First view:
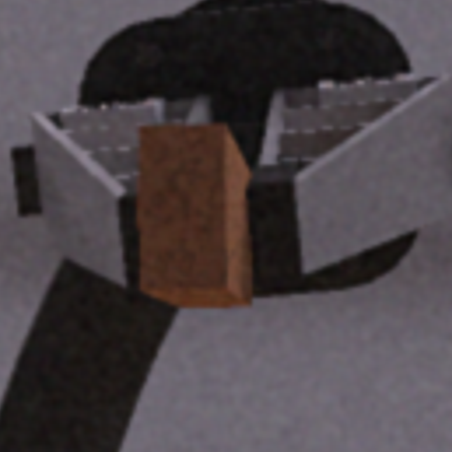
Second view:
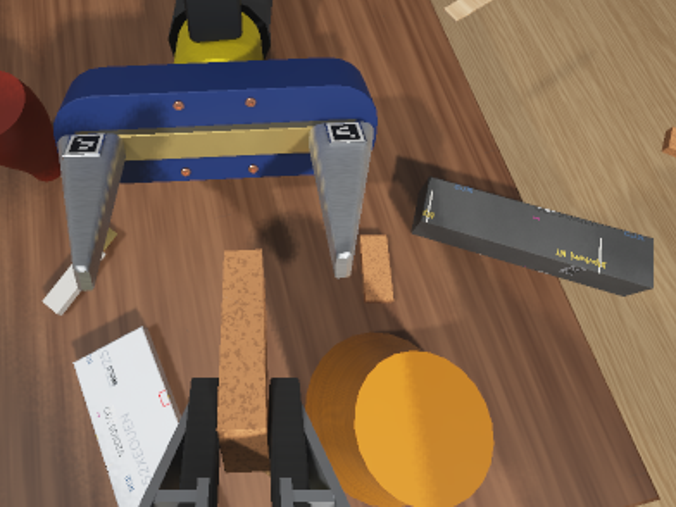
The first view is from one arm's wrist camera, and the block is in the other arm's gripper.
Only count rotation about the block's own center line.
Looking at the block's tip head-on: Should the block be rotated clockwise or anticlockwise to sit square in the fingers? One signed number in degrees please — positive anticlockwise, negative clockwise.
4.1
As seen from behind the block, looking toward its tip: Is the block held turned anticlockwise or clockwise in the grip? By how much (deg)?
Anticlockwise, 4.1°
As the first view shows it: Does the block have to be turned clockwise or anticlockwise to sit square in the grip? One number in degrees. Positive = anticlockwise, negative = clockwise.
4.1
